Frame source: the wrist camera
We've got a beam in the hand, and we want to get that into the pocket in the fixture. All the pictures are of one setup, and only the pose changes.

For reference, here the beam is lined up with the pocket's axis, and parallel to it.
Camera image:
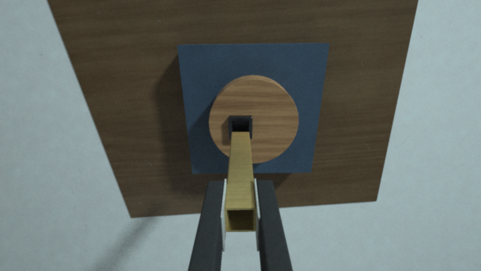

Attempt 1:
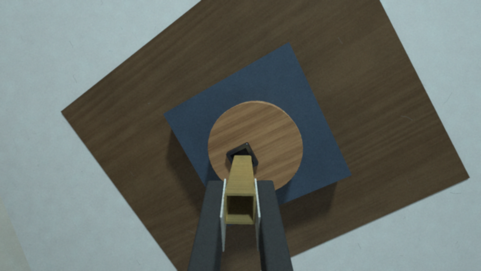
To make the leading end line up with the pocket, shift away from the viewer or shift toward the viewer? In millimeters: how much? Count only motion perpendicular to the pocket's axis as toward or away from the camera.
Toward, 1 mm
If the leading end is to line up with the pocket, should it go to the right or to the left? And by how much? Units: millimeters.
Left, 2 mm
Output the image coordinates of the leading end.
(242, 163)
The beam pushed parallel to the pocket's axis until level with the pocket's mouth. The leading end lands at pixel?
(243, 161)
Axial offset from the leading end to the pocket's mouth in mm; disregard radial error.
Can't tell exactly from this far: about 0 to 11 mm. A closer look would settle it.

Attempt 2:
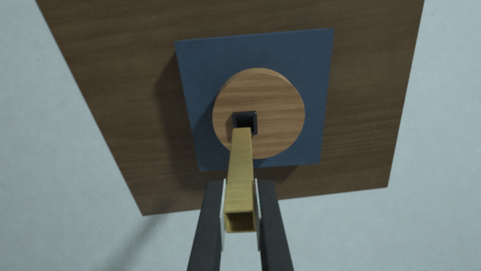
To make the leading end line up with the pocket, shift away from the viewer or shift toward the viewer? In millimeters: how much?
0 mm
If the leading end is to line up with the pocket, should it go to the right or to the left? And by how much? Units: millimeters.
Right, 3 mm
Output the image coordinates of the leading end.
(242, 135)
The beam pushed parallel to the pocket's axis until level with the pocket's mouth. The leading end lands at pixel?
(241, 125)
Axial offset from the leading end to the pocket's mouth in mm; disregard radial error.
22 mm
